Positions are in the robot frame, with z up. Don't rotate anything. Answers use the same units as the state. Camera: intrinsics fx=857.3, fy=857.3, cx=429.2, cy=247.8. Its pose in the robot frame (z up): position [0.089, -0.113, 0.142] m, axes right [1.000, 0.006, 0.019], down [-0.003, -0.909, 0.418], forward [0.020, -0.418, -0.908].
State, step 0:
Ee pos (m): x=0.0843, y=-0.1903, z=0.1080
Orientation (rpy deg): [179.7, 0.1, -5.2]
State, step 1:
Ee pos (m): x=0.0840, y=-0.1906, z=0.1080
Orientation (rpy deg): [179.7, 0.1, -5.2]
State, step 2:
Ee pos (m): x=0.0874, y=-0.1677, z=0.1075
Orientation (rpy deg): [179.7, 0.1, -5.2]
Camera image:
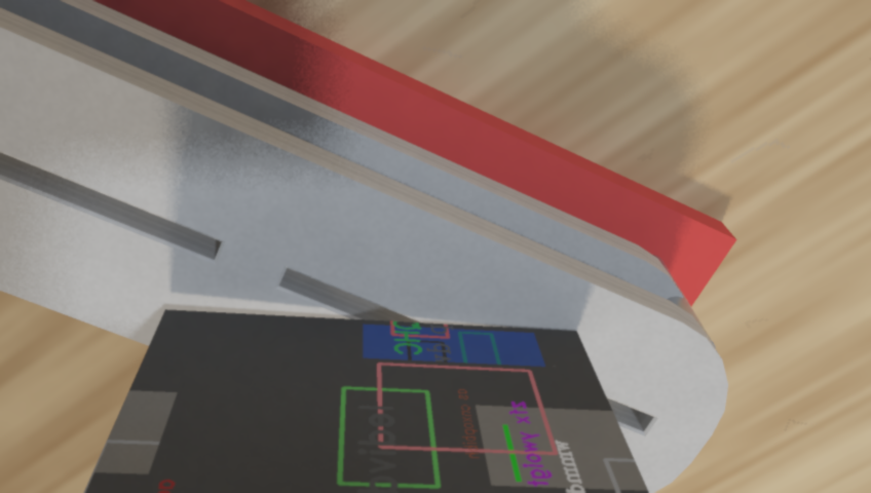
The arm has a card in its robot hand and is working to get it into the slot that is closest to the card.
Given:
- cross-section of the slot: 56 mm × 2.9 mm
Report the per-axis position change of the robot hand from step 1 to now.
x=0.0034, y=0.0229, z=-0.0005
